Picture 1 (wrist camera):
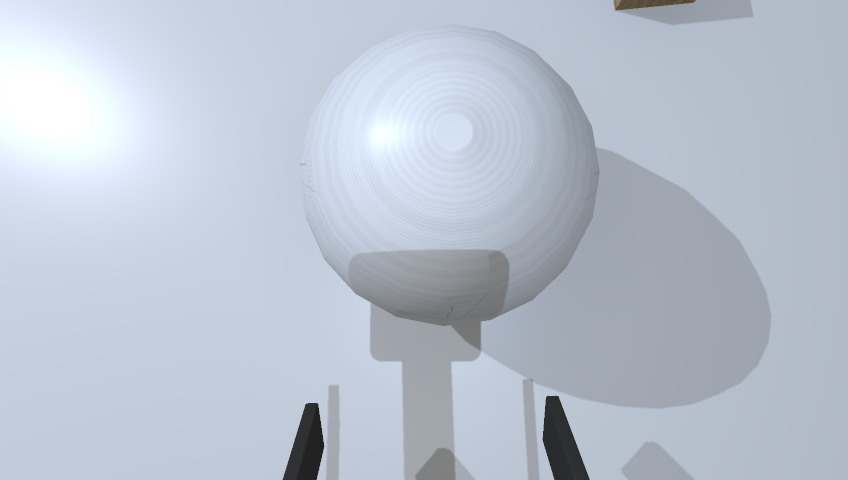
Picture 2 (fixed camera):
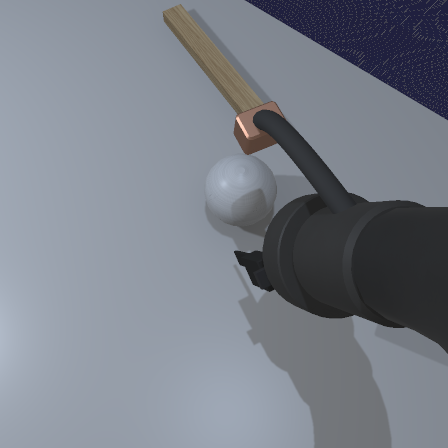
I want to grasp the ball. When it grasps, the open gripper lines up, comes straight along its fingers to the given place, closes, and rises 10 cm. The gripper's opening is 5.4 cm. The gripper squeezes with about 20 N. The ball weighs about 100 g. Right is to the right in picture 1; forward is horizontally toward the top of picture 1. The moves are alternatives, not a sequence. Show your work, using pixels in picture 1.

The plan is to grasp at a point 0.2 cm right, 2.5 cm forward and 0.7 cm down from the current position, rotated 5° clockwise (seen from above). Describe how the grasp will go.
Open fingertips: [339, 308] and [544, 320]
Their height above the table: 2.0 cm
Way in: clear.
The fingers overlap it by 1.6 cm from their tips.
They meet a corner or a slope.
That's too steep for friction to hold.
Answer: It slips out as the fingers close.

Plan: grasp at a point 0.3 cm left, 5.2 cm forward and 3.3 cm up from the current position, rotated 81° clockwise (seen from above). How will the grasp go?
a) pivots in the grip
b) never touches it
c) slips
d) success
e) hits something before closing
Open fingertips: [390, 45] and [441, 316]
Their height above the table: 6.0 cm
Way in: clear.
The fingers overlap it by 0.8 cm from their tips.
They meet a corner or a slope.
That's too steep for friction to hold.
Answer: c
